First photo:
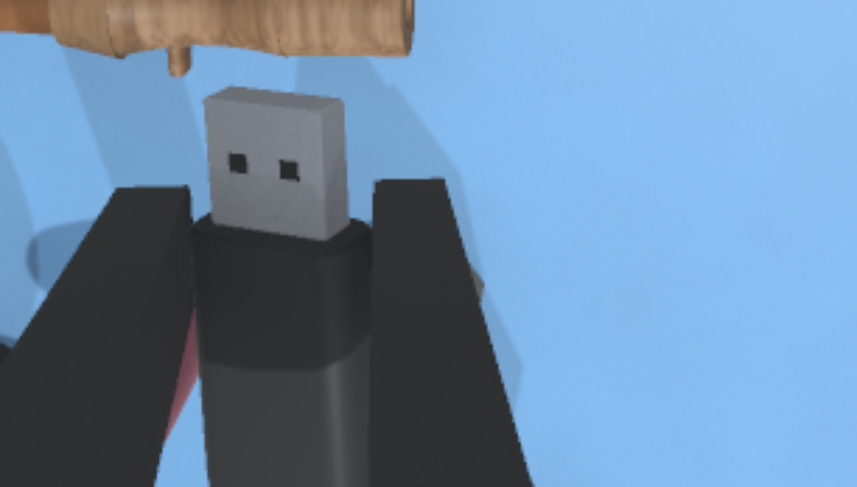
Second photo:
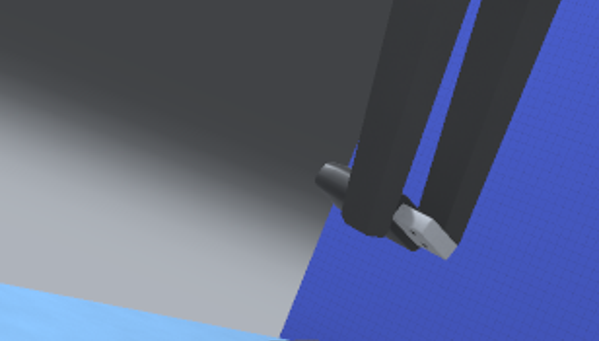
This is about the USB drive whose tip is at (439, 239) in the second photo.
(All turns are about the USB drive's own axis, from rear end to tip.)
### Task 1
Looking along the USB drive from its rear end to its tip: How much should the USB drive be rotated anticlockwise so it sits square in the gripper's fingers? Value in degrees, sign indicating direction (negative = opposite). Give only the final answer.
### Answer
-28.2
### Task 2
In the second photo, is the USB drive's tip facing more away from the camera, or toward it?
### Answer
toward
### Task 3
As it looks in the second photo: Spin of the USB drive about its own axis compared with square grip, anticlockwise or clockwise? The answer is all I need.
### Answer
clockwise
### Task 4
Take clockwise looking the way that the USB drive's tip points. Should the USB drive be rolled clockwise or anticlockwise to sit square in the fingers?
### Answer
clockwise
